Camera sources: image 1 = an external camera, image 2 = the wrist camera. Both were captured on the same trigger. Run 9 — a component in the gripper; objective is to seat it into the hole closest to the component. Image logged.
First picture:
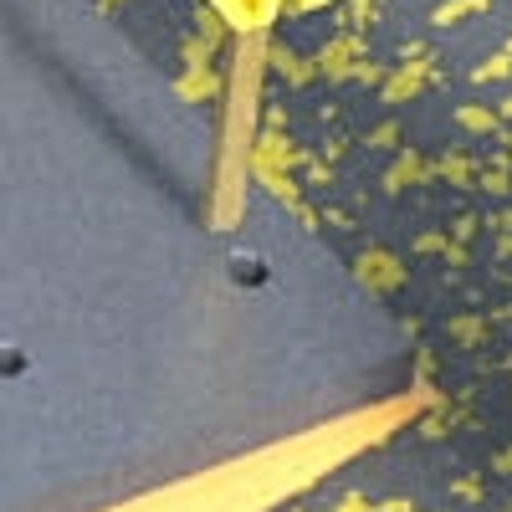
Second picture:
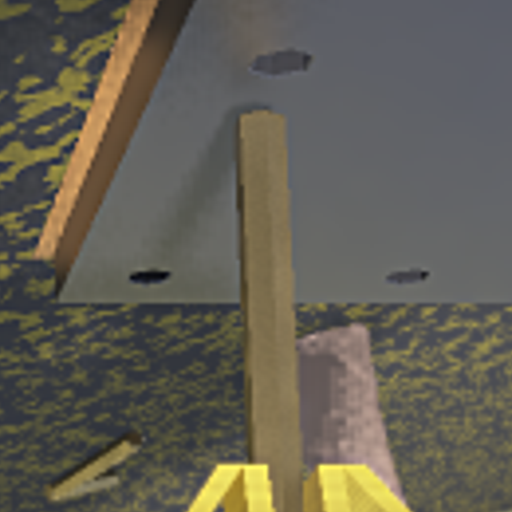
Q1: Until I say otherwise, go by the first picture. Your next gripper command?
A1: Move the component 3.1 mm right and 4.4 mm toward the camera. Then guide it straight in.
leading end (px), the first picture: [219, 219]
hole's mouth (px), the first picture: [246, 270]
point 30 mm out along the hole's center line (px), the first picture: [278, 22]
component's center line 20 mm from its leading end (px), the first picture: [244, 54]
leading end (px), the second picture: [259, 118]
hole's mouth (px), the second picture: [281, 64]
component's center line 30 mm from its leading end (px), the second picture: [276, 500]
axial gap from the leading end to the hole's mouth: 1.9 mm
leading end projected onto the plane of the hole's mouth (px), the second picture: [257, 95]
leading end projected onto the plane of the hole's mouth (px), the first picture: [217, 235]

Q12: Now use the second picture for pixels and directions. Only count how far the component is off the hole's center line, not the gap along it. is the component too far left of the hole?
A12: yes

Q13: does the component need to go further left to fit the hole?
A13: no

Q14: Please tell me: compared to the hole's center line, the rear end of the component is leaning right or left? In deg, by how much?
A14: left, 1°
